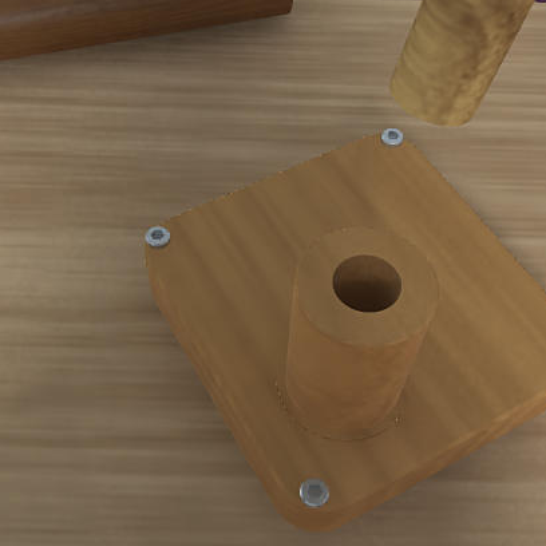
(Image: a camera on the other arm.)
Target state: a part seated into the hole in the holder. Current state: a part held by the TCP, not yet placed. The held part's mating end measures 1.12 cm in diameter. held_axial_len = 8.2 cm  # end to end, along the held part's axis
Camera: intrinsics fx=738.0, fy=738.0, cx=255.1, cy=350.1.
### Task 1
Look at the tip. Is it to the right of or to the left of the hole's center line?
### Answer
Right
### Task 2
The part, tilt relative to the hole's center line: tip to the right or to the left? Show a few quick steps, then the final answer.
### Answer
Tip at (432, 96)
10 mm back along its center line: (467, 21)
If it were straight, that would be at (452, 26)
The difference has a component of 13.9 px to the right
At about 9.07 px/mm, that's 13.9 / 9.07 = 1.5 mm
Its top leans asin(1.5 / 10) = 9° that way, so its tip points to the left
Answer: Left
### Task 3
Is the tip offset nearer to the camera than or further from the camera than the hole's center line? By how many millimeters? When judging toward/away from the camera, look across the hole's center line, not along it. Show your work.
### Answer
Tip at (432, 96), hole at (366, 283)
Gap along the axis ≈ 45.9 mm
Pushed straight in, it lands at (375, 299)
Its miss has a component of 13.9 px nearer to the camera
Scale that way ≈ 4.63 px/mm
Offset = 13.9 / 4.63 = 3.0 mm
Answer: 3.0 mm nearer
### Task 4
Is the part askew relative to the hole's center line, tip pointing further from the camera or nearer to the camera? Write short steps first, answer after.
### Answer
Tip at (432, 96)
10 mm back along its center line: (467, 21)
If it were straight, that would be at (452, 26)
The difference has a component of 10.0 px further from the camera
At about 5.82 px/mm, that's 10.0 / 5.82 = 1.7 mm
Its top leans asin(1.7 / 10) = 10° that way, so its tip points nearer to the camera
Answer: Nearer
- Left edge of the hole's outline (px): (333, 274)
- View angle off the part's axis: 60°
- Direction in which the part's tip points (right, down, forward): [-0.21, 0.58, 0.79]
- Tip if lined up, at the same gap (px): (418, 76)
